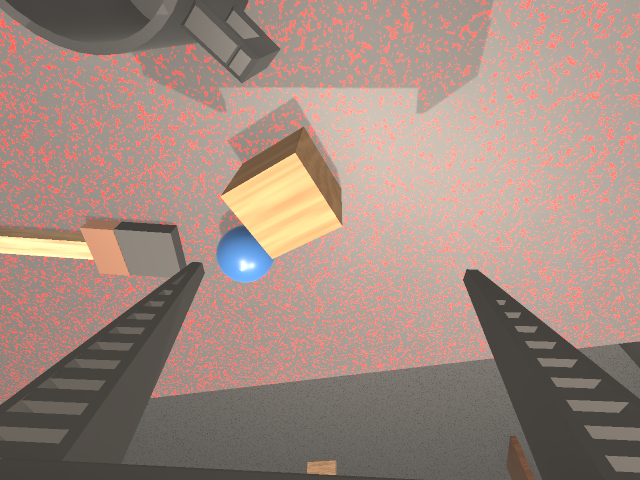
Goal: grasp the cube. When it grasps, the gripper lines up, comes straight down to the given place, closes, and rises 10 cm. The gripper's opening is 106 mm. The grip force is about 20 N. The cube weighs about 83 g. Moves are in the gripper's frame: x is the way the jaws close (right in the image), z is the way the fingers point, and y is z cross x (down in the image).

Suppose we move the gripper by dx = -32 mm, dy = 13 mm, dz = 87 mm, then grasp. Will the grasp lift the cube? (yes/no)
yes
